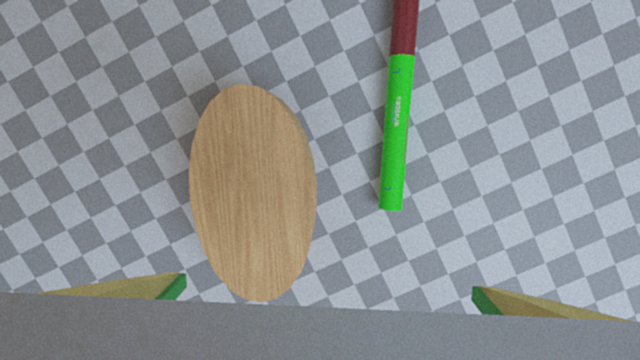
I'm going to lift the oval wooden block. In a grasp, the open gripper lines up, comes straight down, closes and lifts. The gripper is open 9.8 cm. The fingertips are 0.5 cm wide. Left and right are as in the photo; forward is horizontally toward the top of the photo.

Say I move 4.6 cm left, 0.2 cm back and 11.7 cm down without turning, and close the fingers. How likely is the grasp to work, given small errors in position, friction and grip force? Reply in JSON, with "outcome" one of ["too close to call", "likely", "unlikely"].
{"outcome": "likely"}
